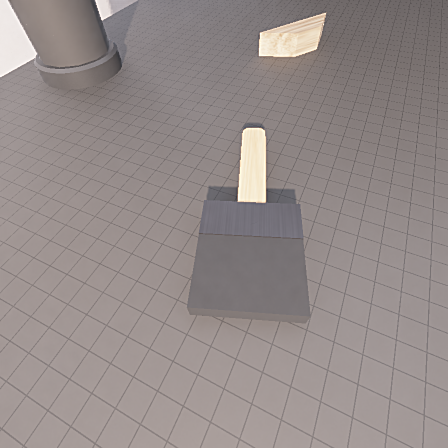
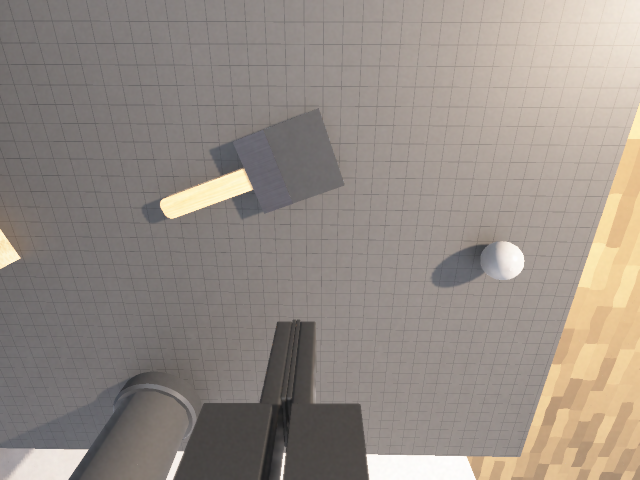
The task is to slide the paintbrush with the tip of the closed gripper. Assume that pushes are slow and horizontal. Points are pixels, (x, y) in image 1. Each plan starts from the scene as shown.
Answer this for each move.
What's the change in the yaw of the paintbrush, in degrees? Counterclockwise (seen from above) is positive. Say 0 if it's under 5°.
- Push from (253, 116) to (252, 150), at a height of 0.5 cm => 0
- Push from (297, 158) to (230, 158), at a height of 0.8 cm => 23
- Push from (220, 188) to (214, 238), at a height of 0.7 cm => 18
